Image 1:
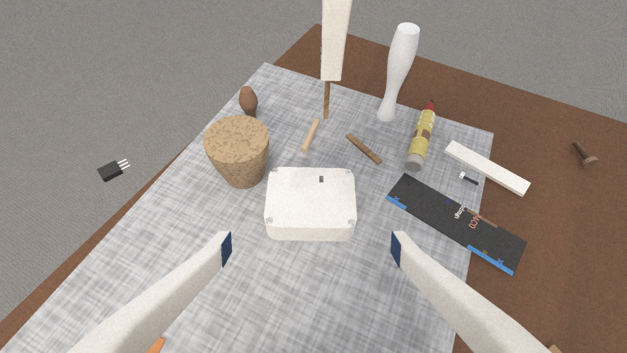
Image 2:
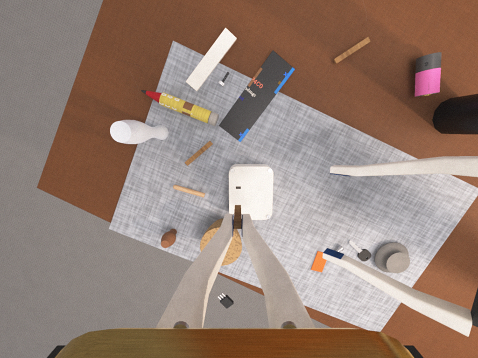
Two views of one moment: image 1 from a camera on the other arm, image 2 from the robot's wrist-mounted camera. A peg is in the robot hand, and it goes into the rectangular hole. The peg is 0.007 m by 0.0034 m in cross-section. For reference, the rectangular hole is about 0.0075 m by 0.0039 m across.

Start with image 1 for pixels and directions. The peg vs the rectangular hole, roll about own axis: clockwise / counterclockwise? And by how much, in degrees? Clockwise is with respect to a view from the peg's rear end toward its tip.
Unclear from this view: probably between 20.0 deg clockwise and 19.0 deg counterclockwise. A closer look or another angle would help.
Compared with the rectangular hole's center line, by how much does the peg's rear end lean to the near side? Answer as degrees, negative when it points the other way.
-0.1
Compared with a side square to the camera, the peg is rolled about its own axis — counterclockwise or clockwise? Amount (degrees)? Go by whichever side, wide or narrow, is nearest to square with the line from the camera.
Hard to tell from this view: probably between 10.0 deg clockwise and 29.0 deg counterclockwise. A closer look or another angle would help.
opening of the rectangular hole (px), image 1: (321, 179)
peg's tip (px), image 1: (325, 116)
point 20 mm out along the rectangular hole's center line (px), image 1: (322, 166)
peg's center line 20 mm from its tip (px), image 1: (326, 95)
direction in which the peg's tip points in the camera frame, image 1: [-0.01, 0.59, 0.81]
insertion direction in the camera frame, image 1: [-0.02, 0.59, 0.81]
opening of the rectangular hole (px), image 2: (238, 187)
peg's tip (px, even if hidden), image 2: (237, 206)
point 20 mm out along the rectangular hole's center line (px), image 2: (238, 191)
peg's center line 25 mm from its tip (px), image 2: (237, 214)
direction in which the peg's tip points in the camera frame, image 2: [0.00, -0.22, 0.98]
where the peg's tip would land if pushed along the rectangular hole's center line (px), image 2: (238, 187)
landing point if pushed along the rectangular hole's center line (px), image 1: (321, 178)
